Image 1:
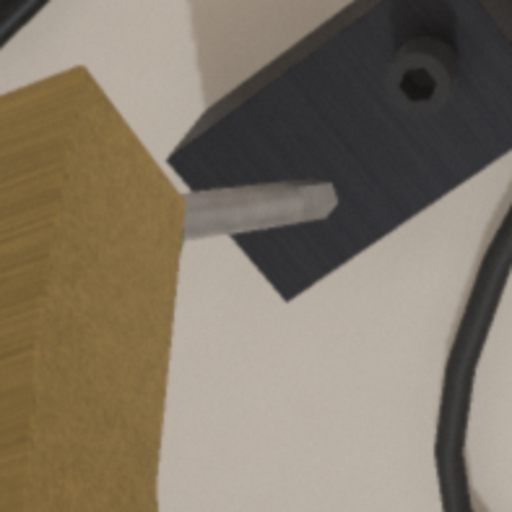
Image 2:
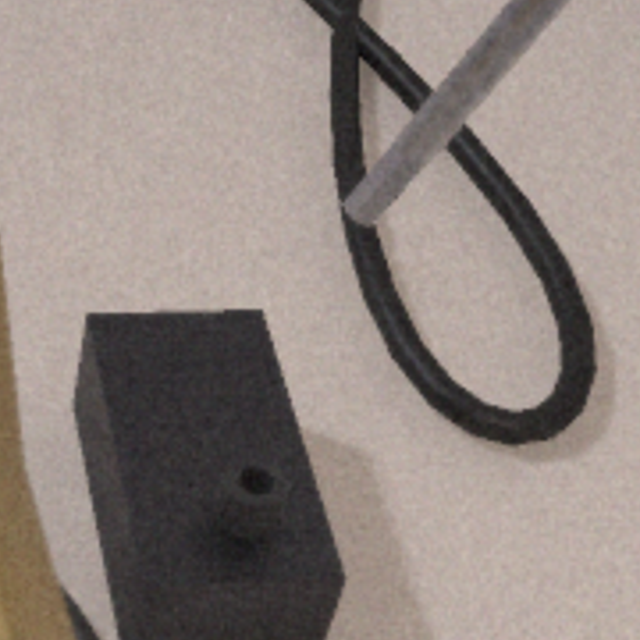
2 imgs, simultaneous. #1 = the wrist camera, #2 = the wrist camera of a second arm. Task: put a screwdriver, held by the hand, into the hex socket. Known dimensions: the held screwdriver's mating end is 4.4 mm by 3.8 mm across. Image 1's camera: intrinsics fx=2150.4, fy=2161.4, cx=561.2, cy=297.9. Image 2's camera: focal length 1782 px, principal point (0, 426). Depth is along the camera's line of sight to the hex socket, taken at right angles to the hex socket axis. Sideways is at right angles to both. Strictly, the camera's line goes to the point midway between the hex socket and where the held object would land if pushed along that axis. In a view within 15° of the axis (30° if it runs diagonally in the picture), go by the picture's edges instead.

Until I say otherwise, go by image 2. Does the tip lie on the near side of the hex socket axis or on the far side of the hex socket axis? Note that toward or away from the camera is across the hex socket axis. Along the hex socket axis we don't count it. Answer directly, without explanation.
far side

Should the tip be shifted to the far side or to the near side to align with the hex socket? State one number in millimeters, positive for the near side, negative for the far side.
1
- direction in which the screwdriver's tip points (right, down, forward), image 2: [-0.42, 0.58, 0.70]
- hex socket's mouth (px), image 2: (256, 480)
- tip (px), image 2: (359, 213)
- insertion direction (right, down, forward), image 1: [0.14, -0.43, 0.89]
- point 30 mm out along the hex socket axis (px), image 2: (303, 304)
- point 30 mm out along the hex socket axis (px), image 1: (366, 176)

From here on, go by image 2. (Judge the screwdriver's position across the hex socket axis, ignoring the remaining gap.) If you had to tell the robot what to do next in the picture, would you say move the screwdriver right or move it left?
I'd say move it left.
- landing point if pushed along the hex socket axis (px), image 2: (283, 480)

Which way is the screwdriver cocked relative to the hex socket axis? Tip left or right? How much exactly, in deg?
left, 21 deg

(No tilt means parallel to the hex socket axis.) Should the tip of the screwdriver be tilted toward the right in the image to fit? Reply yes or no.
yes
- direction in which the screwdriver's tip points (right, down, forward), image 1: [0.26, -0.10, 0.96]
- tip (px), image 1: (320, 198)
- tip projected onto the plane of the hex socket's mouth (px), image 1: (401, 63)
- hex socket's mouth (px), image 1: (417, 84)
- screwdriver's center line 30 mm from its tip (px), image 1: (202, 214)
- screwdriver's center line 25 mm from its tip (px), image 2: (503, 43)

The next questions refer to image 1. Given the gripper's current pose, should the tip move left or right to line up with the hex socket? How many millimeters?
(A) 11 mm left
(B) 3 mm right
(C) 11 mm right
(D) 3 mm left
B

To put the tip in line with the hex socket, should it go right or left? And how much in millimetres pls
right, 3 mm
